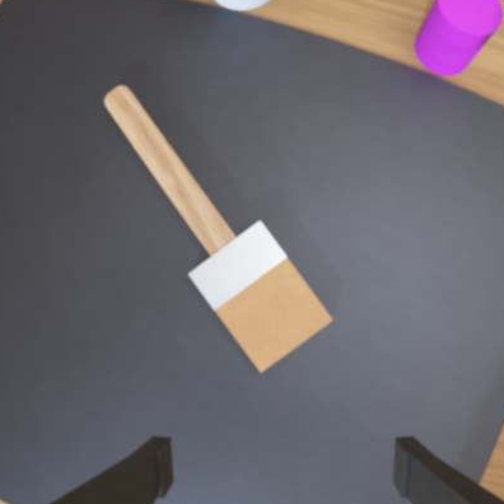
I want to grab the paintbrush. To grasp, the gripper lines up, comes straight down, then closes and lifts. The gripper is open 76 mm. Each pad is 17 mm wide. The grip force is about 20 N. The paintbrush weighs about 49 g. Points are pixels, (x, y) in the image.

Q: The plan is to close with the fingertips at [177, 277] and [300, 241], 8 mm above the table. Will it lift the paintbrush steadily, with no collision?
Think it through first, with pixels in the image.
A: Way in: clear.
The fingers overlap it by 5 mm from their tips.
Width at the pads: 57 mm
Once gripped, the pads press on it about 10° from head-on.
Weight: about 49 g
Center of mass: [221, 243], 13 mm horizontally from the middle of where it's gripped
The pads can hold that.
Answer: Yes
